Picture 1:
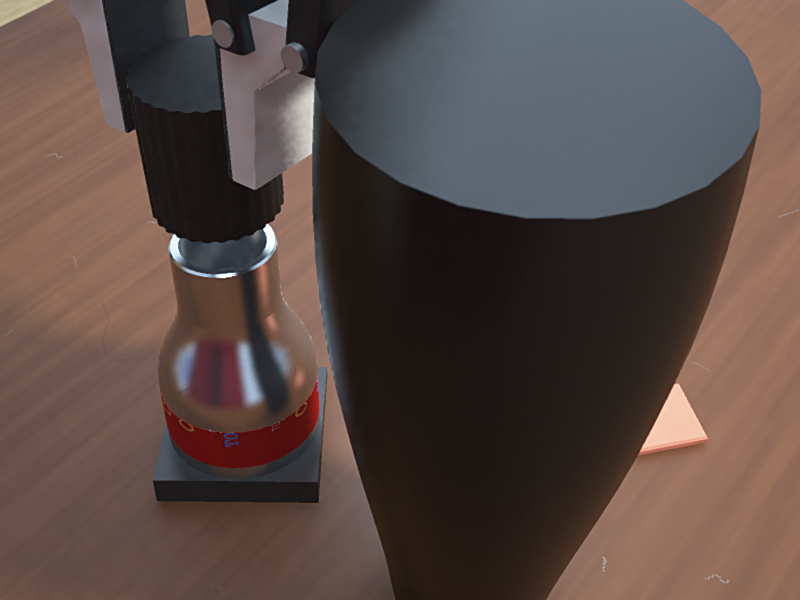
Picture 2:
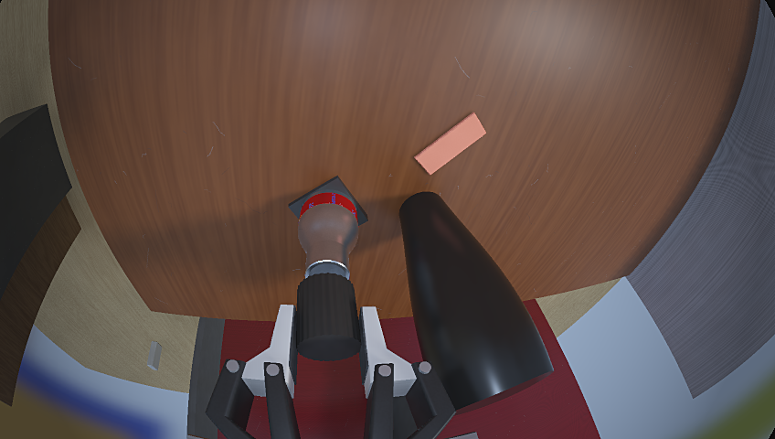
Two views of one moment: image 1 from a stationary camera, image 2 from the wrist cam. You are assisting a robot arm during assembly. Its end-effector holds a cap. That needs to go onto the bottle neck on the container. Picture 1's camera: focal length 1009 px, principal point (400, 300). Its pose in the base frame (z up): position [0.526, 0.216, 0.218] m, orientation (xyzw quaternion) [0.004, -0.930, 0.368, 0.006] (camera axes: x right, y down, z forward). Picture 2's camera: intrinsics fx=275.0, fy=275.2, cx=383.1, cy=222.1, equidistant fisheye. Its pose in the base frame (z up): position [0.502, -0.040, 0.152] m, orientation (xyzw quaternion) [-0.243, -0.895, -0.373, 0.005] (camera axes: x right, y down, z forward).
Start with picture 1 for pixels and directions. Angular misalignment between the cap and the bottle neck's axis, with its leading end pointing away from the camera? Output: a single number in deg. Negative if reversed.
+3.7
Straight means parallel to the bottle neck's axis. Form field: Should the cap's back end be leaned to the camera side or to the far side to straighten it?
The back end should be leaned 3.7° to the far side.
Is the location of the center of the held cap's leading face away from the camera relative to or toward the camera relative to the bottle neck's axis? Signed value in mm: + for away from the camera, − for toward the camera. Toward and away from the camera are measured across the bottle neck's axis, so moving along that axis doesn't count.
+1
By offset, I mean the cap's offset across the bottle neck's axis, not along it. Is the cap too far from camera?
Yes
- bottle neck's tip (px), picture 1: (222, 241)
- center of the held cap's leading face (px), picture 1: (218, 200)
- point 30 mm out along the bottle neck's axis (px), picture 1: (207, 121)
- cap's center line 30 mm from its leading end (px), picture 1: (201, 77)
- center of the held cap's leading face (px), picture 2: (325, 291)
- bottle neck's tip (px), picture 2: (327, 277)
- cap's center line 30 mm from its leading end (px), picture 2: (329, 346)
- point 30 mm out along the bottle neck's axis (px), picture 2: (327, 326)
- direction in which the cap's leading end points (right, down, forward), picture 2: [-0.17, -0.64, 0.75]
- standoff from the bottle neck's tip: 10 mm
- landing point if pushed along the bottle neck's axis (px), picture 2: (325, 275)
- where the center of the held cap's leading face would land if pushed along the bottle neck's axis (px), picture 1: (222, 238)
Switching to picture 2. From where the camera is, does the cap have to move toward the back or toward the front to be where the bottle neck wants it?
back
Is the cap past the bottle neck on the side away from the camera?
No
